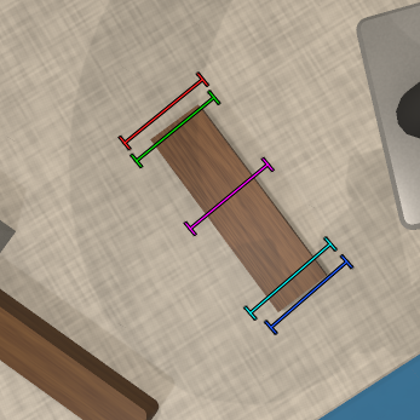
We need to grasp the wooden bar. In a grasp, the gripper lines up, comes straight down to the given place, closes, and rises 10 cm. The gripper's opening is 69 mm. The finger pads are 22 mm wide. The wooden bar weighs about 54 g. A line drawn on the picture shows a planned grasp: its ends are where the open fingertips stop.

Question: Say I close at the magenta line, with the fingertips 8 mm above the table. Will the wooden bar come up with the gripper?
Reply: Yes
